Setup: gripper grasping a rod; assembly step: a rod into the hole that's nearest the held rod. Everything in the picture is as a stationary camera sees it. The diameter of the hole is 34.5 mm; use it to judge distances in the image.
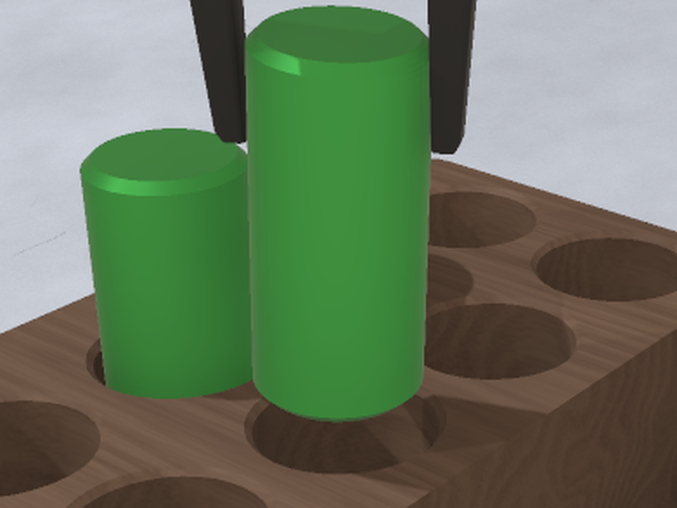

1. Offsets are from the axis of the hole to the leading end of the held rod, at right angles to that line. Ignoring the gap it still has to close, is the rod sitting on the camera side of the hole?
Yes

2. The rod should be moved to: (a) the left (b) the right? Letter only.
b

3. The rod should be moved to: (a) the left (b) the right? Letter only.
b

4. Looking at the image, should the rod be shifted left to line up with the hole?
No

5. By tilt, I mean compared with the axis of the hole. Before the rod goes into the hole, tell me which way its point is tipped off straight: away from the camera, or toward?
Away

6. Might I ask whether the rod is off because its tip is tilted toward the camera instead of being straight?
No

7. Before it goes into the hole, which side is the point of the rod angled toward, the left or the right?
It's angled toward the left.

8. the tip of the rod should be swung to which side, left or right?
right
